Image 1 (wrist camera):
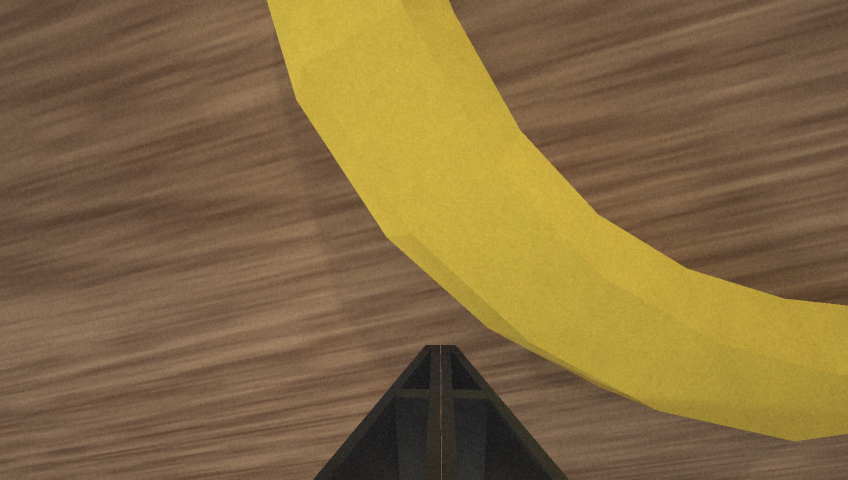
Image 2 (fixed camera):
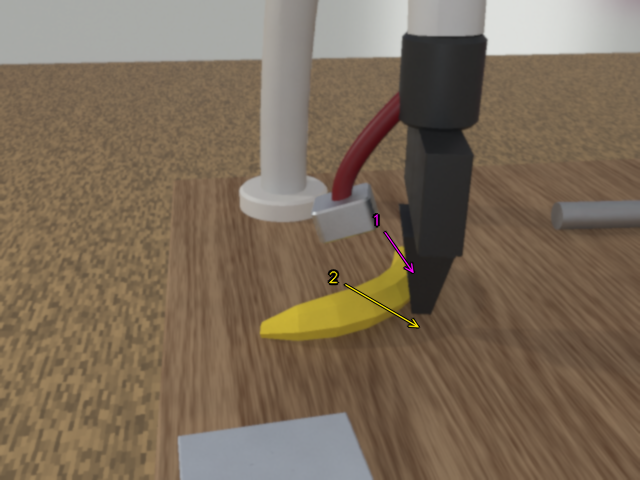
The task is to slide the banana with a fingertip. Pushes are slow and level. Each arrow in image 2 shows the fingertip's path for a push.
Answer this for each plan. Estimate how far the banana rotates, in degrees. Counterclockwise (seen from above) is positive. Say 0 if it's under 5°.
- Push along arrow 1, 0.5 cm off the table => -14
